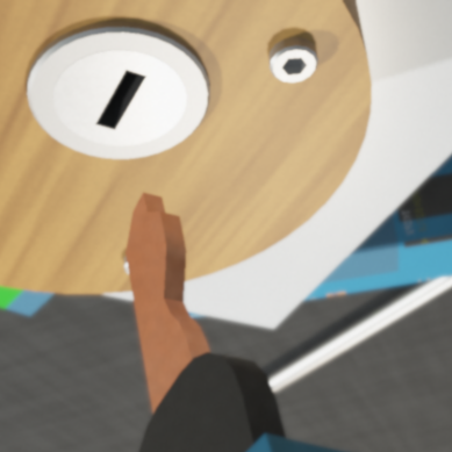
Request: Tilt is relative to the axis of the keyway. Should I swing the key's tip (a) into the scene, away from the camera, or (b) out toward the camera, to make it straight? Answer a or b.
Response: b
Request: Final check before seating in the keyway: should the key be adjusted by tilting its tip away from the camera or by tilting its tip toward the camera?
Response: It should be adjusted by tilting its tip 9° toward the camera.
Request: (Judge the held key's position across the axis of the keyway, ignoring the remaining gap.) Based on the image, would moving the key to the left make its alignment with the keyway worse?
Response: No
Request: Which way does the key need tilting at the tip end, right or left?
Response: Right
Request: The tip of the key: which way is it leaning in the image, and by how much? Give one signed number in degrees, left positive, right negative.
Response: 5°
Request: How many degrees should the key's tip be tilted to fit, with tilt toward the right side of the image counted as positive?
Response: 5°
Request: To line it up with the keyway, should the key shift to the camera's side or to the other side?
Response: the other side
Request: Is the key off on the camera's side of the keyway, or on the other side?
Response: the camera's side
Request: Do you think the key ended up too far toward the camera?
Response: Yes
